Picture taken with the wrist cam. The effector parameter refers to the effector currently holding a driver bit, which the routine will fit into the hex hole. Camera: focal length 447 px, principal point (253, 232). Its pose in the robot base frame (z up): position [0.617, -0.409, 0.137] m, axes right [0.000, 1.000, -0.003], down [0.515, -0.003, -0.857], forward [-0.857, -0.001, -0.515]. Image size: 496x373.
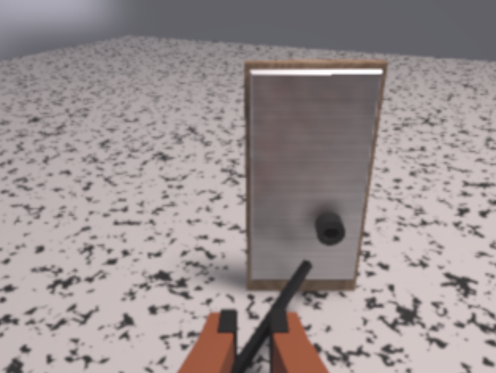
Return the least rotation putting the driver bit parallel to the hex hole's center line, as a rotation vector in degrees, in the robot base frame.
[0, 0, 26]

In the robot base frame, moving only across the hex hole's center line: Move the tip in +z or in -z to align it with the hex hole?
+z

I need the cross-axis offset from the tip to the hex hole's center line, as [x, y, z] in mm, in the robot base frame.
[0.0, 9.5, 14.1]

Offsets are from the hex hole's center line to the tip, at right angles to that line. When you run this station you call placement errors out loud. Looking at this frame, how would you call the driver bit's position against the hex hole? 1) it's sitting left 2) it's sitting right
1

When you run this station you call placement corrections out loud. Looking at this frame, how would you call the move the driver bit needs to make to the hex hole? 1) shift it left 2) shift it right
2

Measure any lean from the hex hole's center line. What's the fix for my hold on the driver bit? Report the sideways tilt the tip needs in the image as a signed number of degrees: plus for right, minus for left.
-25°

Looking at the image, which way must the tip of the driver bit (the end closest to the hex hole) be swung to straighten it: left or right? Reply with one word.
left

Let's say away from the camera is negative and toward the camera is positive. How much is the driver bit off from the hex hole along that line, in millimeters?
-11.2 mm

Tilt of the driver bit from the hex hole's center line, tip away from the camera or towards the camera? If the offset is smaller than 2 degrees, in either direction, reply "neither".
Away

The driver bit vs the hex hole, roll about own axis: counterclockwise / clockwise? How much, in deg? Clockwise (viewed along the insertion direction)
Unclear from this view: probably between 16 degrees clockwise and 17 degrees counterclockwise. I'd look again from closer, or from another side.
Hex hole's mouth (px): (331, 233)
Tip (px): (307, 264)
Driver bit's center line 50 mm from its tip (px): (257, 339)
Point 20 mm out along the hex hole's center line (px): (338, 260)
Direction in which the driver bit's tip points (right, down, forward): [0.44, -0.46, 0.77]
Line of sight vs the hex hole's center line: 33 degrees
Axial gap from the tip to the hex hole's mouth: 2.3 mm
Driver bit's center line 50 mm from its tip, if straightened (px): (322, 350)
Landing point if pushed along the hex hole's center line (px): (306, 261)
